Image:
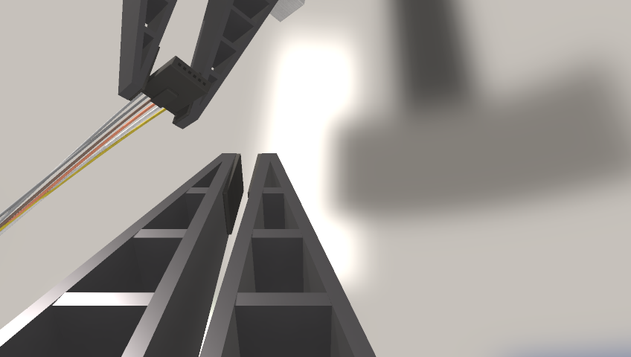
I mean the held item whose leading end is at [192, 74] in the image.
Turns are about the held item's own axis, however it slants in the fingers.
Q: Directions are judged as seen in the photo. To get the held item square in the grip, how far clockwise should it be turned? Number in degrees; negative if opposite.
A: -7

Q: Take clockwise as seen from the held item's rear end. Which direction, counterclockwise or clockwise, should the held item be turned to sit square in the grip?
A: Clockwise

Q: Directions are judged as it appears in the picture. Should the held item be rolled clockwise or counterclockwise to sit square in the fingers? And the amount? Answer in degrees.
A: Counterclockwise, 7°

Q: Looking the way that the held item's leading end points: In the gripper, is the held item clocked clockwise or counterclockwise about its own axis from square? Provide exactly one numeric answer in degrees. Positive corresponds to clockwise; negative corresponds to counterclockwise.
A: -7

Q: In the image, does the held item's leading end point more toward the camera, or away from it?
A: Toward
